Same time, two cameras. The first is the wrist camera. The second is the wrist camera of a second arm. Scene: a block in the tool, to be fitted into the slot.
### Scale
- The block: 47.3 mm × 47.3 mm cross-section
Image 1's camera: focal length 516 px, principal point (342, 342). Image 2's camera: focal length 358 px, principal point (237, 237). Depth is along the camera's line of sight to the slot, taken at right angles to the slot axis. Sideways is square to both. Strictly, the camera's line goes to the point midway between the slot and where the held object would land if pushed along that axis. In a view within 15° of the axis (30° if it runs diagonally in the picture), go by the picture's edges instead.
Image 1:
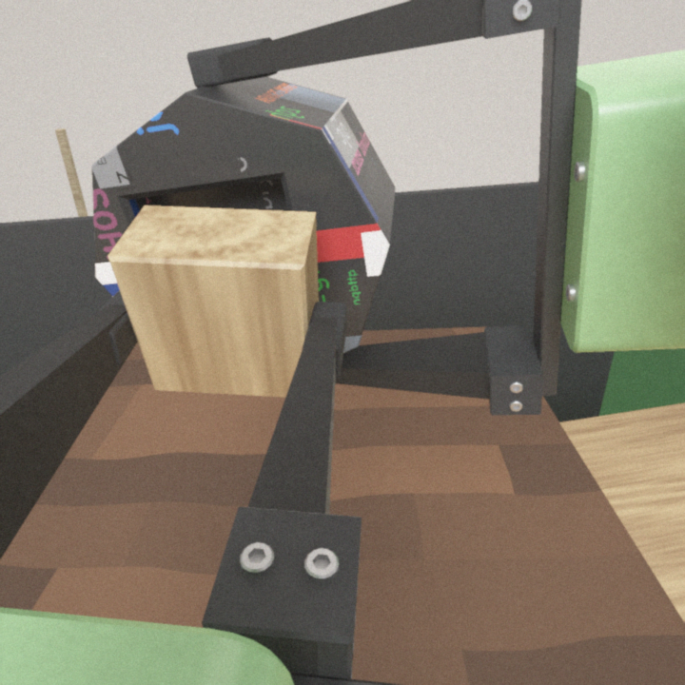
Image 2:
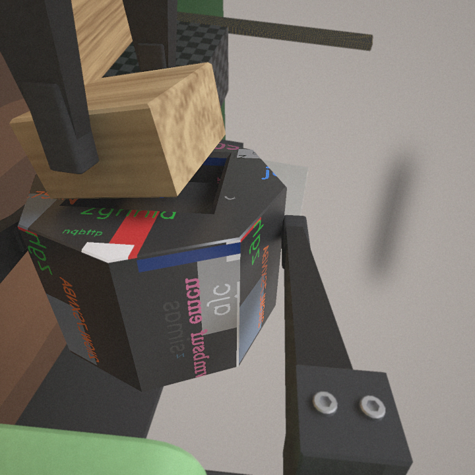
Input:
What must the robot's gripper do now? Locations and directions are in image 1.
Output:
Swing the block's back end 8° left and 7° towards the camera, pivoting on its leading end. Turn it 11° counterclockwise, as seen from its back end. Move the block 6.3 mm left and 5.0 mm away from the camera. Then guide it straight in.
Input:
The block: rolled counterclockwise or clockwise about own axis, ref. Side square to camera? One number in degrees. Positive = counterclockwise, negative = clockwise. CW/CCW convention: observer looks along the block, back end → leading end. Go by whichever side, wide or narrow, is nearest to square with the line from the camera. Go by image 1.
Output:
23
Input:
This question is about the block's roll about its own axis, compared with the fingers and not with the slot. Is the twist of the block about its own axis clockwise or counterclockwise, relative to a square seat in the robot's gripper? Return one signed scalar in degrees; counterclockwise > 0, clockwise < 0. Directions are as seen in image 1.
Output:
0
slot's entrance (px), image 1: (223, 267)
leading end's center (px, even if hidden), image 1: (241, 278)
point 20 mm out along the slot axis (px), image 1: (201, 295)
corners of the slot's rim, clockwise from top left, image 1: (125, 201), (279, 180), (311, 326), (177, 338)
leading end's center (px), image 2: (145, 165)
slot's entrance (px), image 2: (157, 175)
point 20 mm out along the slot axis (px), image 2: (150, 124)
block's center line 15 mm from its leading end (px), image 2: (131, 125)
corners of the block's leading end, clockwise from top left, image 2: (55, 199), (124, 144), (223, 137), (176, 197)
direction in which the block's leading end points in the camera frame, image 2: [0.18, 0.80, 0.57]
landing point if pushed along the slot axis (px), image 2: (148, 184)
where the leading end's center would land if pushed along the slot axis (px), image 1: (247, 268)
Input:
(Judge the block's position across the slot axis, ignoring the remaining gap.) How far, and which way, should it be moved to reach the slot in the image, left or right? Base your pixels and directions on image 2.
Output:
3.8 mm right
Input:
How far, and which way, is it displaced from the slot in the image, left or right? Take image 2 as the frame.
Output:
3.8 mm left
